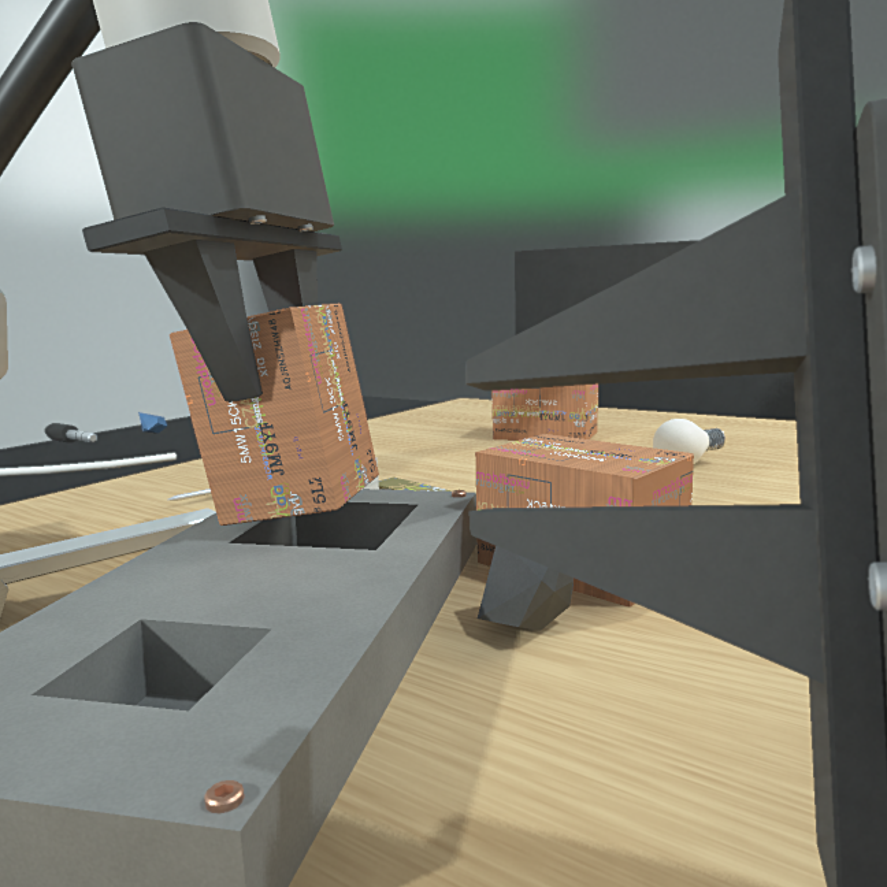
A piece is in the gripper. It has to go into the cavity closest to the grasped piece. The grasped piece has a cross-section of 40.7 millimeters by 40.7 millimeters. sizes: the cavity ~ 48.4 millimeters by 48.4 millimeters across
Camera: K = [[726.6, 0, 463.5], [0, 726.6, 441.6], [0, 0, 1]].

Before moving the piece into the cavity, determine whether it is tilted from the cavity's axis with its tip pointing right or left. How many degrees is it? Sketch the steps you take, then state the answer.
Tip at (304, 499)
50 mm back along its center line: (269, 353)
If it were straight, that would be at (294, 351)
The difference has a component of 25.3 px left
At about 3.16 px/mm, that's 25.3 / 3.16 = 8.0 mm
Its top leans asin(8.0 / 50) = 9° that way, so its tip points right
Answer: Right, 9°
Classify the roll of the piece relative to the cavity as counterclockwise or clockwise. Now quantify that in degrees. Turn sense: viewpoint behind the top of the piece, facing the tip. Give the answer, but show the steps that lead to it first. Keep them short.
Across its tip, its midline runs from (252, 507) to (358, 492)
Matched to the cavity, that would run from (252, 507) to (358, 492)
So it's rolled about 0°
Answer: 0°
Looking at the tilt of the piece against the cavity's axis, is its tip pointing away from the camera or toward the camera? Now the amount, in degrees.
Toward, 3°
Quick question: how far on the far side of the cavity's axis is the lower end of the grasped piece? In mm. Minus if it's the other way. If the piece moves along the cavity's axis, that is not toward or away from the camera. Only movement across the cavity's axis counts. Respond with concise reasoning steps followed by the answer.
Tip at (304, 499), cavity at (330, 522)
Gap along the axis ≈ 7.3 mm
Pushed straight in, it lands at (306, 520)
Its miss has a component of 4.0 px away from the camera
Scale that way ≈ 0.87 px/mm
Offset = 4.0 / 0.87 = 4.6 mm
Answer: +4.6
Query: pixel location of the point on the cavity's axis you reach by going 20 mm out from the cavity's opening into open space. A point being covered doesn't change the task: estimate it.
(326, 464)
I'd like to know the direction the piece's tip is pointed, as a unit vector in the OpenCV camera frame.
[0.19, 0.97, 0.18]
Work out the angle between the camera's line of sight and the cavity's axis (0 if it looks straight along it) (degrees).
73°
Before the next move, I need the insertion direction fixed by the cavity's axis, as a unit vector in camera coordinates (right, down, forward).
[0.02, 0.98, 0.20]
